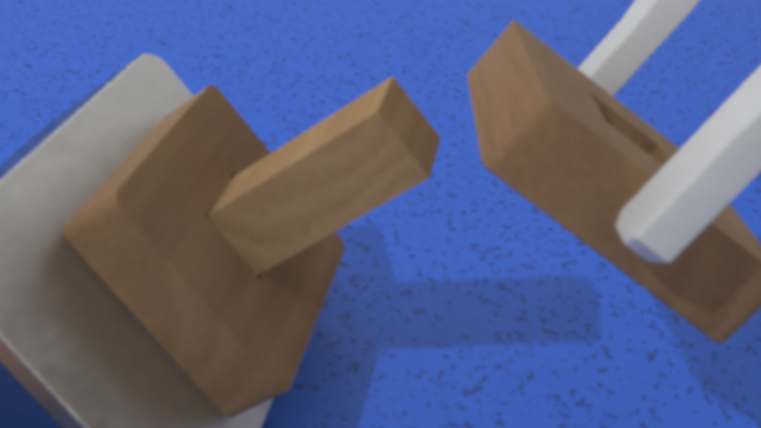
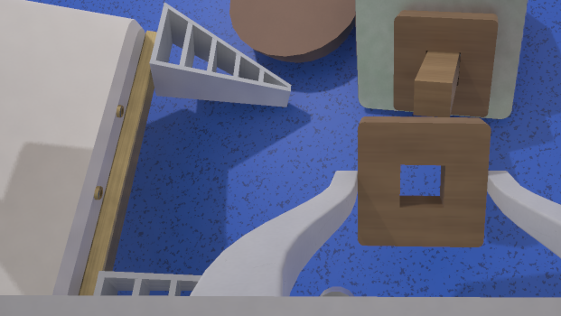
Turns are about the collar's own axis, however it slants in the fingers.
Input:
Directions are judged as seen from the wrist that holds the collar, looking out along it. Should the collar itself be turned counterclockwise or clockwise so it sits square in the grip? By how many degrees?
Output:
Counterclockwise, 0.8°
